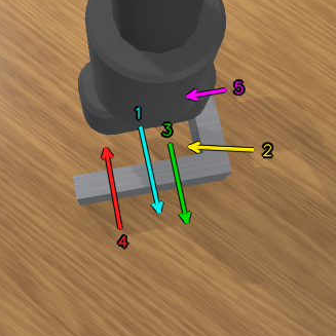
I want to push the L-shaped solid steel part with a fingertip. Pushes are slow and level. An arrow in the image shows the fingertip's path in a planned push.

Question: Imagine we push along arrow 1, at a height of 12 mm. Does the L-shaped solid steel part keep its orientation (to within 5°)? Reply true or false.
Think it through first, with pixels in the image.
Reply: The push goes from [140, 127] to [158, 211].
In the image, it goes mostly down.
The center of mass is at [172, 146].
The push's line passes left of the center of mass.
Pushing down, left of the center of mass, turns it counterclockwise.
Answer: false
